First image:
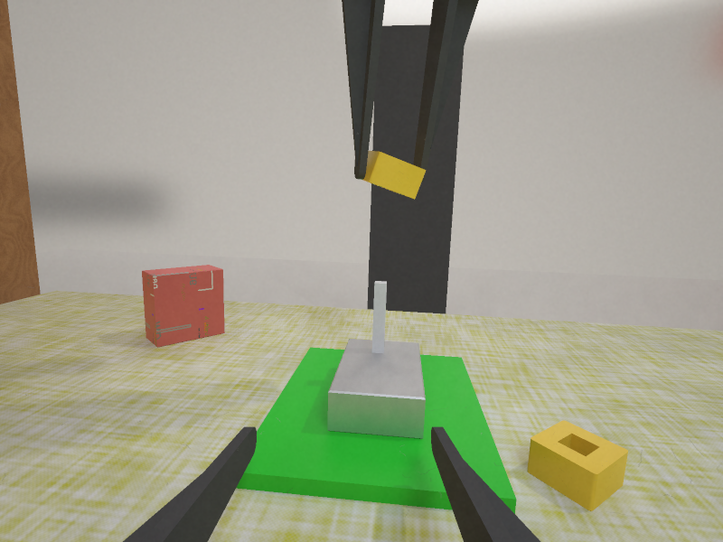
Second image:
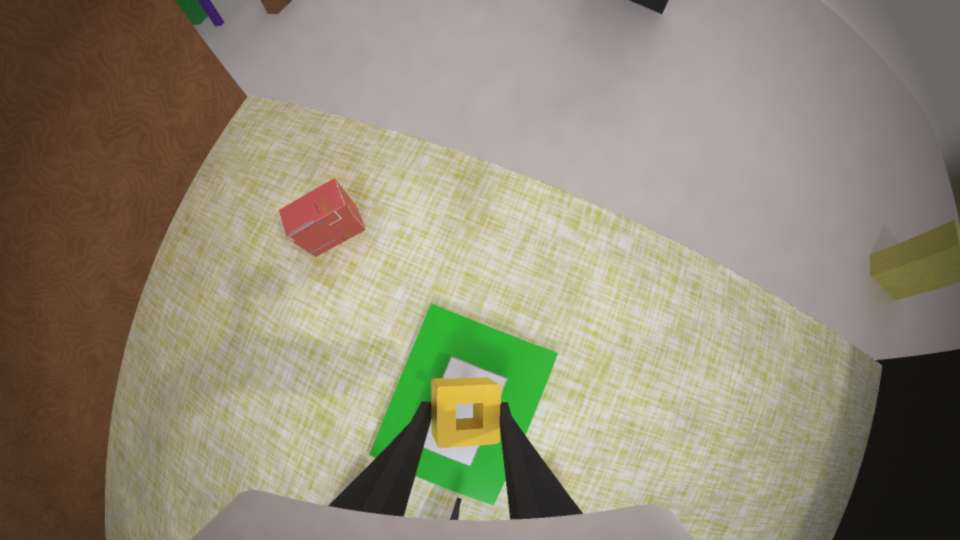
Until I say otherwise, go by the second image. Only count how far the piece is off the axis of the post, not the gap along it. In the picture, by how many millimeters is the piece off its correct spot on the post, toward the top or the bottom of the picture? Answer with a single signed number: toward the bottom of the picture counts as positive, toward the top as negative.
-2.3 mm

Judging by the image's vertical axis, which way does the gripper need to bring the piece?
Down

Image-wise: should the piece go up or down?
Down

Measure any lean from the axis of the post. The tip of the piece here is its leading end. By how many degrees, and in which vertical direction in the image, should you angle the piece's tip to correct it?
8° down

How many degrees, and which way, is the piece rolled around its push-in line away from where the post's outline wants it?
22° counterclockwise.

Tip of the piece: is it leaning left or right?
Left.
